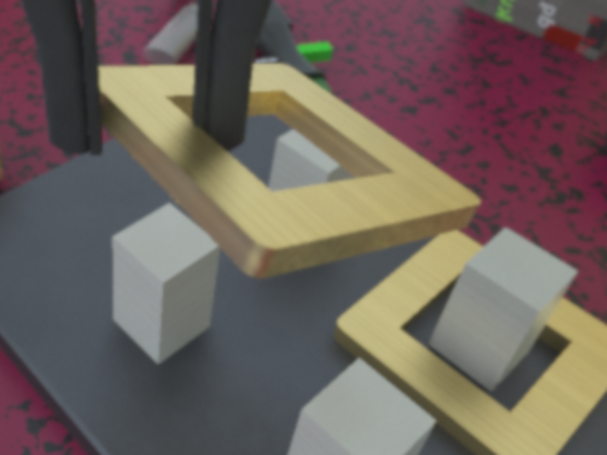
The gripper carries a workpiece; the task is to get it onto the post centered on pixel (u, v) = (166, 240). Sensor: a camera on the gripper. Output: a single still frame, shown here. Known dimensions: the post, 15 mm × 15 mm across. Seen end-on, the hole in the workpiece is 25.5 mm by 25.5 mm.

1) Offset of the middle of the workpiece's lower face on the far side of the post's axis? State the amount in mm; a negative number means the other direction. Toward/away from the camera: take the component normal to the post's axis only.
-11.9
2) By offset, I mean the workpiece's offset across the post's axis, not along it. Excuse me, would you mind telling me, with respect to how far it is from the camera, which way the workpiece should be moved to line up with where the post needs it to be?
Farther from the camera
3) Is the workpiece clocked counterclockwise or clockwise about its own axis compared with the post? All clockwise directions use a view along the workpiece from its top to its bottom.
Clockwise
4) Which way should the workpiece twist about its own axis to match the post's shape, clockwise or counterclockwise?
Counterclockwise
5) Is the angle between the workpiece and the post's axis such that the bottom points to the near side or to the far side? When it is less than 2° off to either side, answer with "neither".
Near side
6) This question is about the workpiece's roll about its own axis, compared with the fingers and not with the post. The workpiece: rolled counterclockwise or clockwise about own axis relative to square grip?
Counterclockwise
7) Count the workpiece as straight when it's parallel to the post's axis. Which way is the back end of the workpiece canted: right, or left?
It's canted right.
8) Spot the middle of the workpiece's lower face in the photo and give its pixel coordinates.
(268,160)
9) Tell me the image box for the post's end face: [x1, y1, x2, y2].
[112, 202, 220, 282]
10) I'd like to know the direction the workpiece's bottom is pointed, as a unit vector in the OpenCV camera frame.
[-0.25, 0.84, 0.48]
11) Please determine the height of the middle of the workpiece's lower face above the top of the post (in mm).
33.6
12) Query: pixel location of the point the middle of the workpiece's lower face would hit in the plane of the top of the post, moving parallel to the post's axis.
(243,299)
